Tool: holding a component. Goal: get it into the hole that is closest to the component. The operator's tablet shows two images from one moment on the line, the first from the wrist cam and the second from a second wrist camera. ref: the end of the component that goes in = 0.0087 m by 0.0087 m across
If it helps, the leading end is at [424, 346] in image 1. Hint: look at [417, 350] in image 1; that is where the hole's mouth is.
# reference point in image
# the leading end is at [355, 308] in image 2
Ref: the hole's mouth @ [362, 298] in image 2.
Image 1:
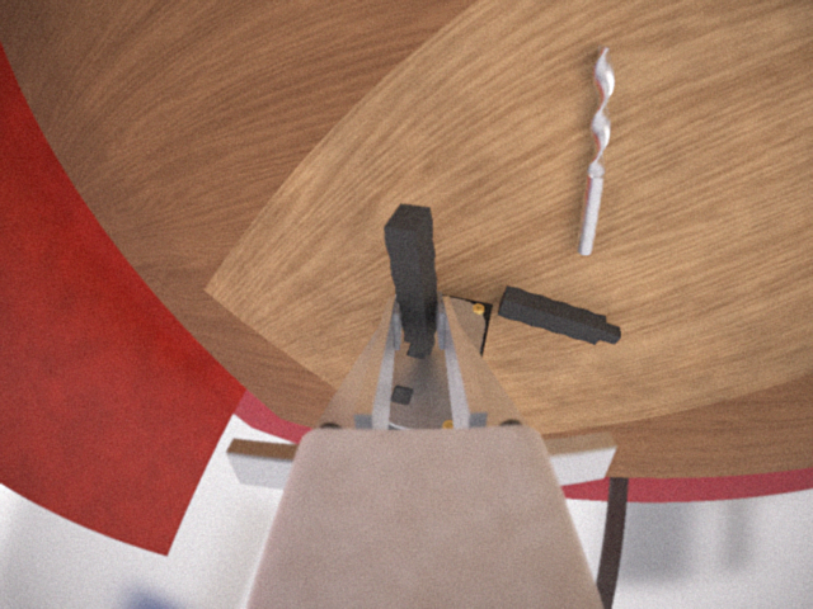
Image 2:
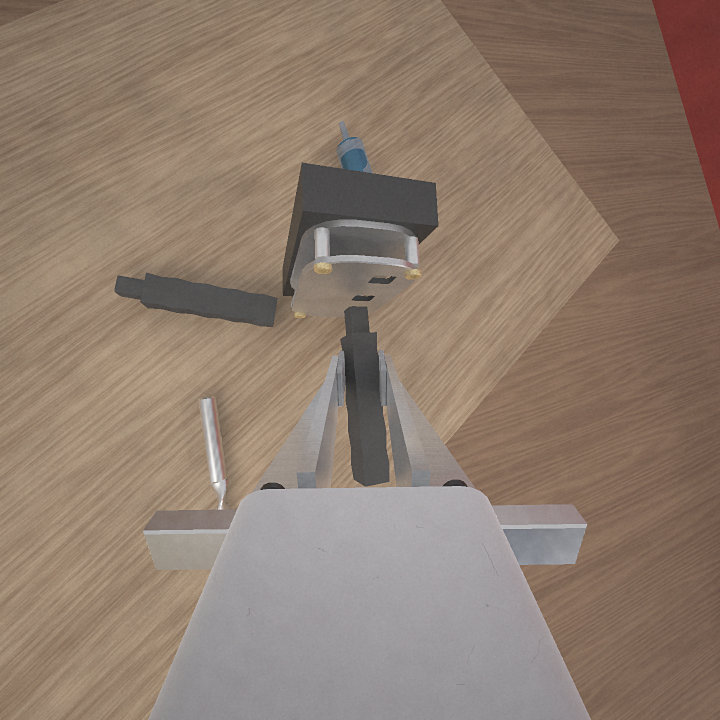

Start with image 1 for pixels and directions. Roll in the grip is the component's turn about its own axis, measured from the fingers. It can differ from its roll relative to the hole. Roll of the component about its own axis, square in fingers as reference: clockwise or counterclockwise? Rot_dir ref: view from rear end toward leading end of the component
Clockwise

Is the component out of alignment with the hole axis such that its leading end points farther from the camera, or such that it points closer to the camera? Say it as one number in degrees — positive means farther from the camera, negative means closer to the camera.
-1

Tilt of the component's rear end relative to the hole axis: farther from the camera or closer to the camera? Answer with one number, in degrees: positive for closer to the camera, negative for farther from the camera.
-1
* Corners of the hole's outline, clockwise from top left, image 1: [411, 341], [428, 344], [423, 359], [405, 355]
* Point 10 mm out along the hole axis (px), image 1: [416, 339]
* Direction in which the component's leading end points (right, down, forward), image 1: [0.09, 0.66, 0.75]
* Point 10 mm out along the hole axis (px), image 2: [363, 319]
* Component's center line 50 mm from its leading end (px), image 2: [365, 420]
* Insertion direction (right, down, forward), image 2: [-0.04, -0.99, 0.10]
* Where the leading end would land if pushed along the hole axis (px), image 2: [355, 297]
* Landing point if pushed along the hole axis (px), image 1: [424, 352]
